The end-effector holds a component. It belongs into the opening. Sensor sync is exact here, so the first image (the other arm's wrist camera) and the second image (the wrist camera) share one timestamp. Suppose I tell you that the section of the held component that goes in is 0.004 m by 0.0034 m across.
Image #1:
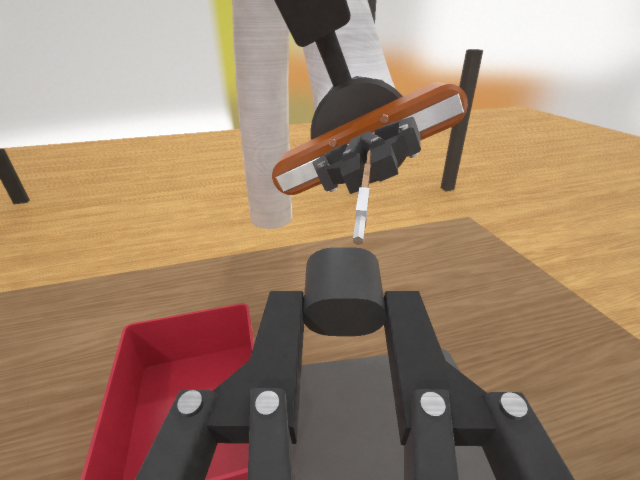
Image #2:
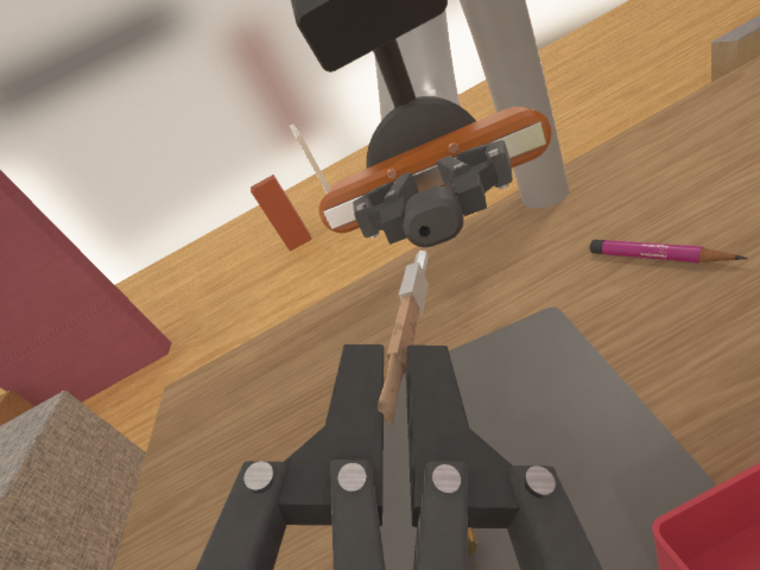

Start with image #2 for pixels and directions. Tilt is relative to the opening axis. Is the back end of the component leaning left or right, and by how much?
Left, 7°
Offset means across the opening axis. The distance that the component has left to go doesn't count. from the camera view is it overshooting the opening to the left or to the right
to the left
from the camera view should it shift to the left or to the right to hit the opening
to the right
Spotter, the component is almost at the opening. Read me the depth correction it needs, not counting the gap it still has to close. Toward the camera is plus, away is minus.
+3.3 mm
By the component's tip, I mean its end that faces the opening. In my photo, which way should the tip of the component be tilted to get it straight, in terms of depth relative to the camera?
Away from the camera
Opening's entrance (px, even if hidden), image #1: (354, 264)
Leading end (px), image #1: (357, 240)
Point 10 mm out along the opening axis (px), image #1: (352, 242)
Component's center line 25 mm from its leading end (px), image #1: (363, 201)
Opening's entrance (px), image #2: (424, 231)
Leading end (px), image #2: (422, 255)
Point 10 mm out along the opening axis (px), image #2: (425, 241)
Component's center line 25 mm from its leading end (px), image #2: (412, 297)
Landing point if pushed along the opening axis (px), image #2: (421, 240)
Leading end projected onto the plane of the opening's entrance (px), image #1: (360, 270)
